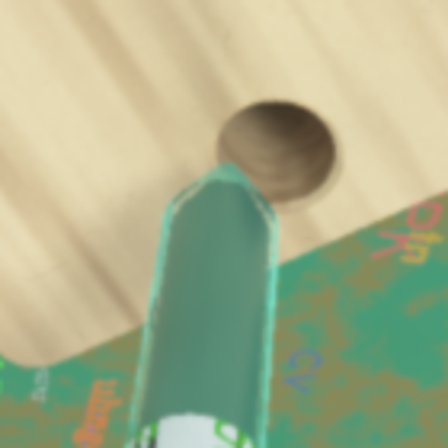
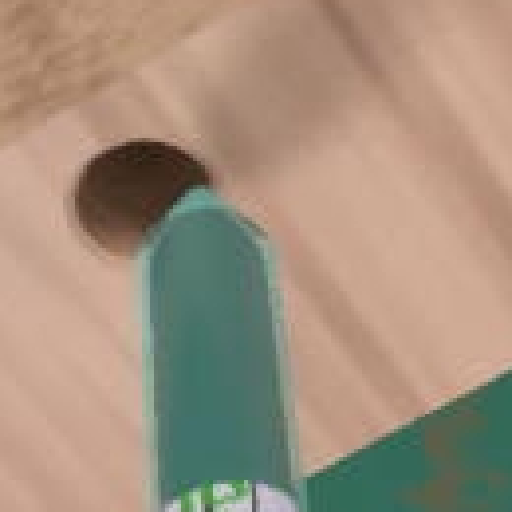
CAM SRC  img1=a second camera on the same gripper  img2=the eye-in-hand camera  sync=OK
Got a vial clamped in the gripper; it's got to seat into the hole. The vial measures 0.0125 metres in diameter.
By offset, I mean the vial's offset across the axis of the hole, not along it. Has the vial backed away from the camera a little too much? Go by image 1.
Yes
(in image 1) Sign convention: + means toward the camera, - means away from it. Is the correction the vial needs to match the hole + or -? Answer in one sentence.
The correction is +.
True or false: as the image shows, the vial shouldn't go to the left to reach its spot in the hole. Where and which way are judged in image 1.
True
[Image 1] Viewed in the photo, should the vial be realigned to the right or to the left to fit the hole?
Right
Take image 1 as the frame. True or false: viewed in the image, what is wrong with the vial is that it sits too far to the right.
False
